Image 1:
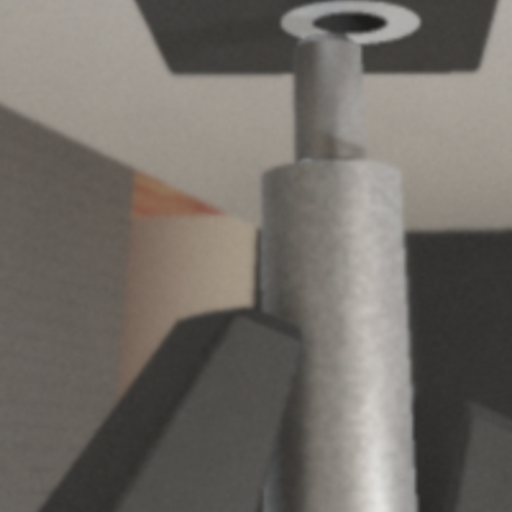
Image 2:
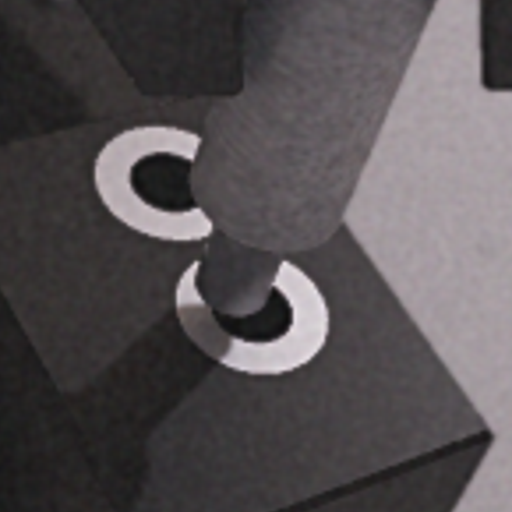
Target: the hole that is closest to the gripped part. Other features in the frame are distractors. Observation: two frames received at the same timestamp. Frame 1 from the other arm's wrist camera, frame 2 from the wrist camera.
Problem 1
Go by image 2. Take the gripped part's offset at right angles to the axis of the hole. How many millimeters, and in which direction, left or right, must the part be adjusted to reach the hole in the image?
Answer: 2.0 mm, right
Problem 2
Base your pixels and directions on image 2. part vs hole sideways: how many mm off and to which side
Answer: 2.0 mm, left
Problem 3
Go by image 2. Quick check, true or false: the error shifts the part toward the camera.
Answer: True
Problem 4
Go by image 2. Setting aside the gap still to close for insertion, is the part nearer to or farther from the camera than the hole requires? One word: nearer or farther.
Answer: nearer
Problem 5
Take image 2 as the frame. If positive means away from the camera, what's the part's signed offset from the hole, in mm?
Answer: -0.7 mm
